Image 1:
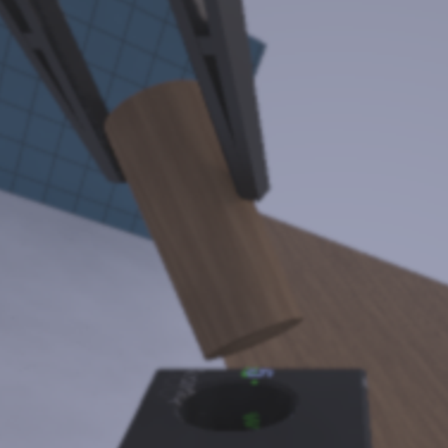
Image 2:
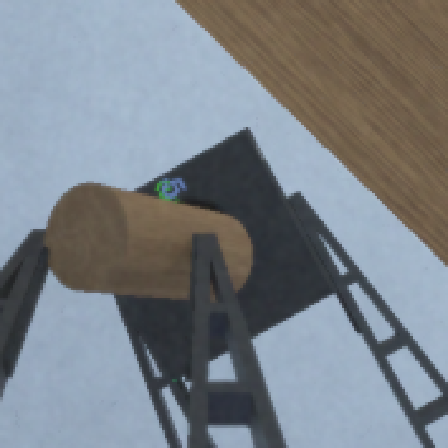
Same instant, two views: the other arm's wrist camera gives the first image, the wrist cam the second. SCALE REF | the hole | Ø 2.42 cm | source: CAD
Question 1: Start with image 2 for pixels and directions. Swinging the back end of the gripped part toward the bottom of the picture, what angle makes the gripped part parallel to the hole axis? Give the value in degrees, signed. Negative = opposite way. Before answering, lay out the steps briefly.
Leading end at (214, 257)
30 mm back along its center line: (136, 244)
If it were straight, that would be at (214, 272)
The difference has a component of 25.3 px toward the top of the picture
At about 4.93 px/mm, that's 25.3 / 4.93 = 5.1 mm
Its back end leans asin(5.1 / 30) = 10° that way, so its leading end points toward the bottom of the picture
So: 10
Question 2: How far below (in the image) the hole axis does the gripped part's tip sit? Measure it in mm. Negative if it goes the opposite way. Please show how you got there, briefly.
Leading end at (214, 257), hole at (190, 247)
Gap along the axis ≈ 15.2 mm
Pushed straight in, it lands at (214, 251)
Its miss has a component of 3.5 px toward the bottom of the picture
Scale that way ≈ 3.93 px/mm
Offset = 3.5 / 3.93 = 0.9 mm
So: 0.9
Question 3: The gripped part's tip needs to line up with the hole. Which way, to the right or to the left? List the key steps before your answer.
Leading end at (214, 257), hole at (190, 247)
Gap along the axis ≈ 15.2 mm
Pushed straight in, it lands at (214, 251)
Its miss has a component of 23.3 px to the right
Scale that way ≈ 3.93 px/mm
Offset = 23.3 / 3.93 = 5.9 mm
So: Left
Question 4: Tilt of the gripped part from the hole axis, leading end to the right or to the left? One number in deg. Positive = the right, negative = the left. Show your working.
Leading end at (214, 257)
30 mm back along its center line: (136, 244)
If it were straight, that would be at (214, 272)
The difference has a component of 79.6 px to the left
At about 4.93 px/mm, that's 79.6 / 4.93 = 16.1 mm
Its back end leans asin(16.1 / 30) = 32° that way, so its leading end points to the right
So: 32
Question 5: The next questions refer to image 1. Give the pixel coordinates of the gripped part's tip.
(254, 339)
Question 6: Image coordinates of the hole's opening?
(236, 402)
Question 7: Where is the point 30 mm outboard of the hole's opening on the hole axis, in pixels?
(226, 257)
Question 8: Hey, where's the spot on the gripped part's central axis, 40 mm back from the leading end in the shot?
(170, 141)
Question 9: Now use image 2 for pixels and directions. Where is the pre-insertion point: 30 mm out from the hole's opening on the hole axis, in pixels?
(187, 260)
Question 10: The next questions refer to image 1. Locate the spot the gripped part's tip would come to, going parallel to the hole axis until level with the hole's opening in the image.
(258, 410)
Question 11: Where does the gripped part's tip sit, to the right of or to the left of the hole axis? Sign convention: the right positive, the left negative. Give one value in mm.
4.3
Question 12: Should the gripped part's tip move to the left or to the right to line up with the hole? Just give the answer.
Left
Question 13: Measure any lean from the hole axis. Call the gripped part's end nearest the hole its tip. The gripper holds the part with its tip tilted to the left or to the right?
The tip is tilted to the right.
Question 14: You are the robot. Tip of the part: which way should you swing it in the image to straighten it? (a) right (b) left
b
